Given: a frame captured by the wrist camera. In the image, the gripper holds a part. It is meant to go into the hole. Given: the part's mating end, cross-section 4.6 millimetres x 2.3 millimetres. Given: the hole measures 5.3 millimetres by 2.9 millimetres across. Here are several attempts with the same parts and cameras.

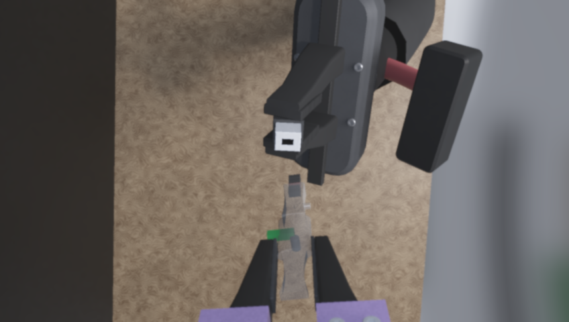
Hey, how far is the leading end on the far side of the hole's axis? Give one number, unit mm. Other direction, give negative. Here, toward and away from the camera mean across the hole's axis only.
+1.8
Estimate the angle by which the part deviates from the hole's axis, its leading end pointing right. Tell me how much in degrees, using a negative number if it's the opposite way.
+0.3
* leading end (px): (294, 176)
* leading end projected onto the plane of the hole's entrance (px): (294, 145)
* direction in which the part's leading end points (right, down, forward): [0.02, -0.49, 0.87]

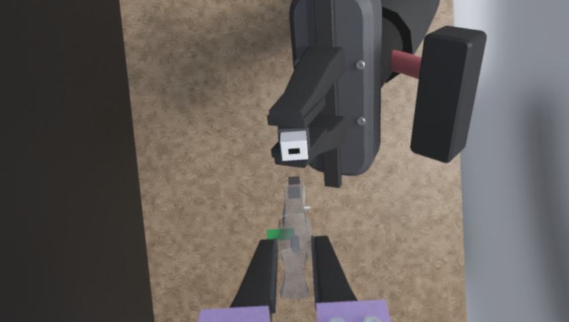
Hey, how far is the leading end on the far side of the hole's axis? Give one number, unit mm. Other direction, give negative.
0.0
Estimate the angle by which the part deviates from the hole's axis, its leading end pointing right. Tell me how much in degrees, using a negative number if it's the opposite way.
0.0
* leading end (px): (294, 178)
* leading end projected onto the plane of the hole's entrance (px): (294, 151)
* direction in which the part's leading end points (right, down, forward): [0.02, -0.47, 0.88]

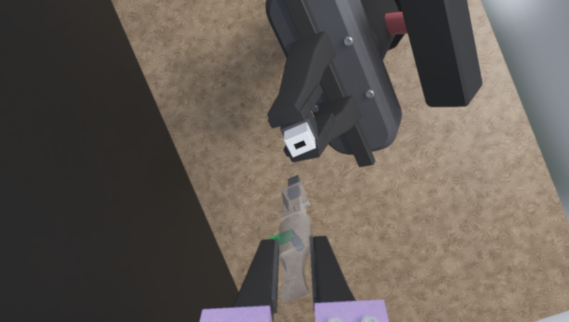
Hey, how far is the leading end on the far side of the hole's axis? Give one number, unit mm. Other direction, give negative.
+0.7
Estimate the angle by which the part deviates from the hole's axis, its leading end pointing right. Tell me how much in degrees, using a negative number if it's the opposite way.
+0.3
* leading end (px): (294, 178)
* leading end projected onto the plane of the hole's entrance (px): (293, 146)
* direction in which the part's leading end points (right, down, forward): [0.02, -0.47, 0.88]

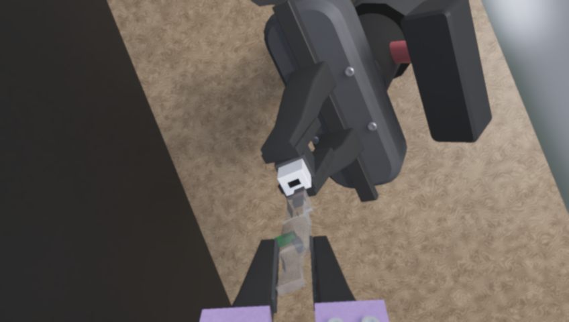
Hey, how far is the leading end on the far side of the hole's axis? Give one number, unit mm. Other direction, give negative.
-2.3
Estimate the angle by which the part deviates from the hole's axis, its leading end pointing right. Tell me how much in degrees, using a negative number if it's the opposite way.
+2.1
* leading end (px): (300, 189)
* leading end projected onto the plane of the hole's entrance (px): (300, 178)
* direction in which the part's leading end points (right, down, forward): [0.07, -0.36, 0.93]

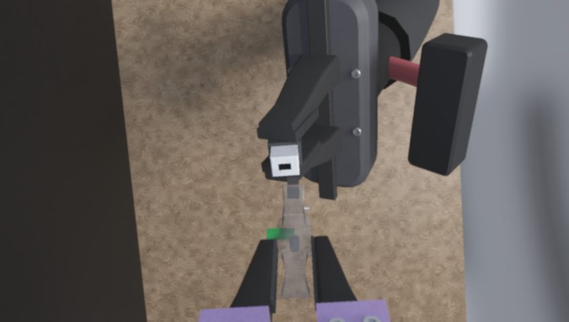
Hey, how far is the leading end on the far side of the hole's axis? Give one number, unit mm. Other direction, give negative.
-1.1
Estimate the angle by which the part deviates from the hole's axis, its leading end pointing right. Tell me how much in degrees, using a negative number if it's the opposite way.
-0.7
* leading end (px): (292, 178)
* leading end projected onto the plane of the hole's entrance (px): (292, 164)
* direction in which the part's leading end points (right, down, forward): [0.00, -0.47, 0.88]
